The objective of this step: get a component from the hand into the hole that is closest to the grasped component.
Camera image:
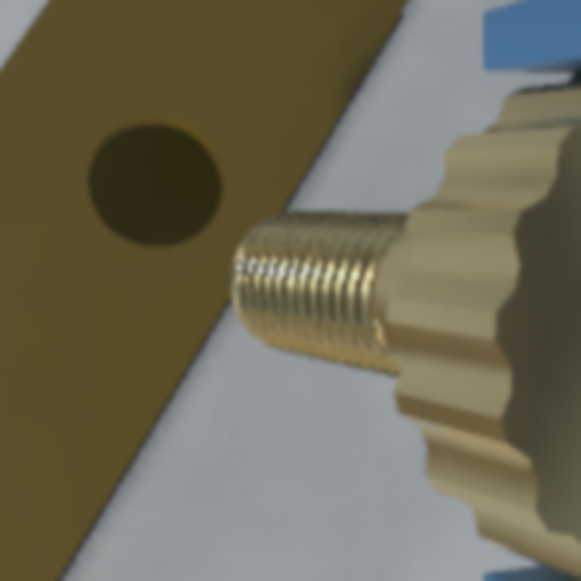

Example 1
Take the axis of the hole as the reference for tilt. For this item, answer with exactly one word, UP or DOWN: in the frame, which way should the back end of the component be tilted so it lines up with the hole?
UP

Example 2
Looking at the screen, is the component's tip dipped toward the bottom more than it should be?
No

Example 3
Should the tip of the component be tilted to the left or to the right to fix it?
The tip should be tilted to the right.

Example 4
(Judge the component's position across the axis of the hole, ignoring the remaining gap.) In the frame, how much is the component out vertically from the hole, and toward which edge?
21.0 mm, toward the bottom edge

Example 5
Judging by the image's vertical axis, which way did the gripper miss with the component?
Down

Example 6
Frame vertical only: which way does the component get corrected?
Toward the top

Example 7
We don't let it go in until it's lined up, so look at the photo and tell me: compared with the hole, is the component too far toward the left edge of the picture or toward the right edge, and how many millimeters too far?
Toward the right edge, 17.5 mm

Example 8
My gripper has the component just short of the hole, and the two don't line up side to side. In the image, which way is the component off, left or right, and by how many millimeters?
Right, 17.5 mm

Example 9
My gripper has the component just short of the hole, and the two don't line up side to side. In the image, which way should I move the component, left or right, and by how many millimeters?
Left, 17.5 mm
